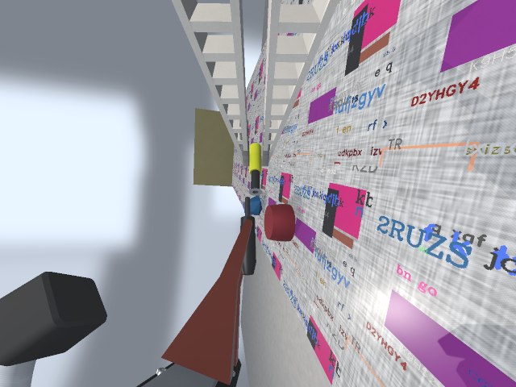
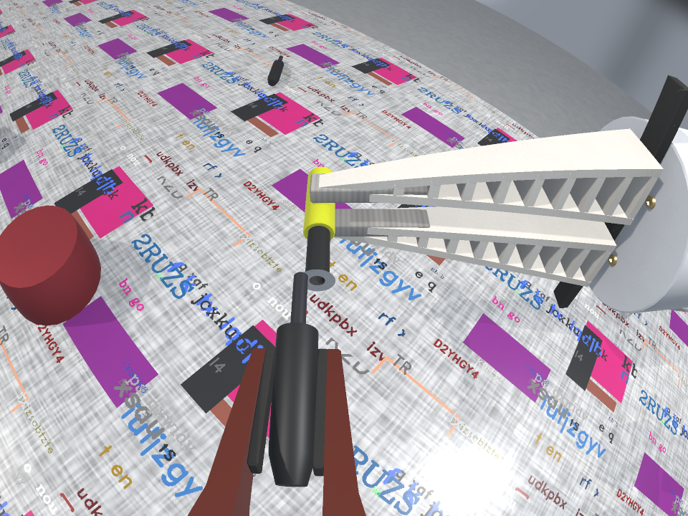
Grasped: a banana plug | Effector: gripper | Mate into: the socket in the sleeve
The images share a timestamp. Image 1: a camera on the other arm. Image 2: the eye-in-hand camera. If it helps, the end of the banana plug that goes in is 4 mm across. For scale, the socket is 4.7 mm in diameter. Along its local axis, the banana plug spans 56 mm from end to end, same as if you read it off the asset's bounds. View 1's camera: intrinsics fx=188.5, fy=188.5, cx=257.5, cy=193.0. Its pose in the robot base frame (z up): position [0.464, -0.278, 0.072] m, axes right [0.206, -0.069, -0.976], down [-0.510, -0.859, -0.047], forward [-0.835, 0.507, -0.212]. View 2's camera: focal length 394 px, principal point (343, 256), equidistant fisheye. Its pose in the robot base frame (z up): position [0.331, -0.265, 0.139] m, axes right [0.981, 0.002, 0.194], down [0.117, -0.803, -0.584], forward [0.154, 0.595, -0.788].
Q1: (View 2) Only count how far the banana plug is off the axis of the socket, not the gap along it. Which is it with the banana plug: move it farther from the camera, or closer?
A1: Move it farther from the camera, 5.8 mm.
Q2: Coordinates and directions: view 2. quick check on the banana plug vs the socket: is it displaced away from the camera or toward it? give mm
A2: toward the camera, 5.8 mm
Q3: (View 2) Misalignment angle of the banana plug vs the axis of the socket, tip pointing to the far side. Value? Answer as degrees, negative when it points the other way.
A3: -2
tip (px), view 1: (247, 197)
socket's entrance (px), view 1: (255, 192)
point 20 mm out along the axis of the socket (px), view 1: (255, 215)
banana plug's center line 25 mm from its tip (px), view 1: (247, 227)
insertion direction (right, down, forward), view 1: [-0.01, -0.85, 0.52]
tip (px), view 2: (301, 274)
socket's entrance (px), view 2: (317, 280)
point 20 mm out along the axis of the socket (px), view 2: (315, 341)
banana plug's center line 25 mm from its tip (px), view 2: (296, 357)
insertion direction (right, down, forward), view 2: [-0.01, -0.76, 0.64]
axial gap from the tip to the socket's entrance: 2.6 mm
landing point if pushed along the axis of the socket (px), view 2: (301, 267)
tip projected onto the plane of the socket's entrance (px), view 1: (247, 194)
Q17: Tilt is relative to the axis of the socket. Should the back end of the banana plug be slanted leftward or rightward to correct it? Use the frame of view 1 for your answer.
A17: It should be slanted leftward.
